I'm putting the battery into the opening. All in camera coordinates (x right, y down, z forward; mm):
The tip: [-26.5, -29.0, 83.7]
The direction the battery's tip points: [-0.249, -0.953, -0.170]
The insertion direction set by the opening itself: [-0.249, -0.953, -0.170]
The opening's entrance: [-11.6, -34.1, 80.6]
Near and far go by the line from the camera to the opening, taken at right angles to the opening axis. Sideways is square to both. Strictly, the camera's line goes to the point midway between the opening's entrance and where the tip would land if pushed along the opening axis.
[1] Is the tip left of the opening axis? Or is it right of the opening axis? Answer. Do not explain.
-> Left

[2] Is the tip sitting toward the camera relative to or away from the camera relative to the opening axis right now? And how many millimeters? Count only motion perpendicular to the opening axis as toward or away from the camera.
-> Away, 4.7 mm

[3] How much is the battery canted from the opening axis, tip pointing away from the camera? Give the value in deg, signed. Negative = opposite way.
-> 0

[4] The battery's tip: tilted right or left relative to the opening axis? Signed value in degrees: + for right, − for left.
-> 0
